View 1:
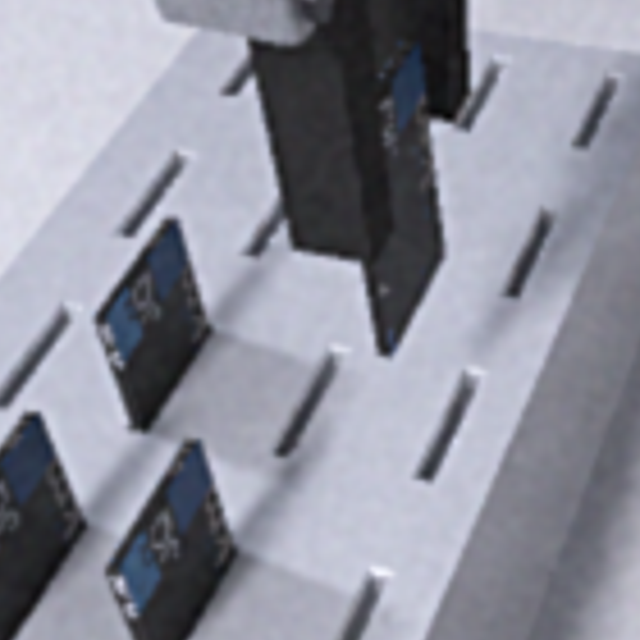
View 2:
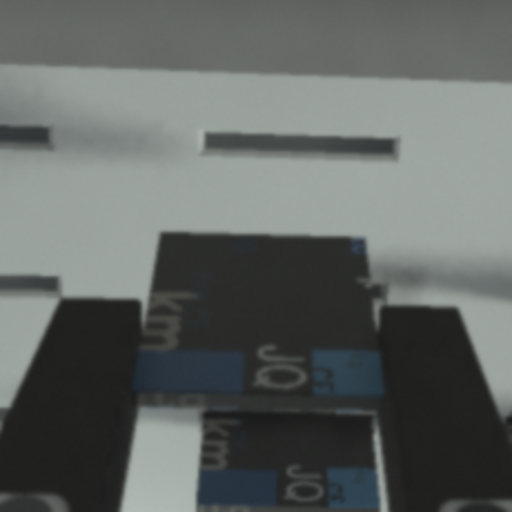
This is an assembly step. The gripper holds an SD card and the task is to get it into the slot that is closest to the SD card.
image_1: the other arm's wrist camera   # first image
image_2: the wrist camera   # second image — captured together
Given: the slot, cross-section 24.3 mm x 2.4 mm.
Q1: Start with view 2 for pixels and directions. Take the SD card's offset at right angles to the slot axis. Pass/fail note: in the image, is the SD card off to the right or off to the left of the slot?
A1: Off to the left
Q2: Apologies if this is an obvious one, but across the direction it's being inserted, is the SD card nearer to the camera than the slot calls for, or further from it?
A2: further
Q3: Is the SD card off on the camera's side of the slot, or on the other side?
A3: the other side
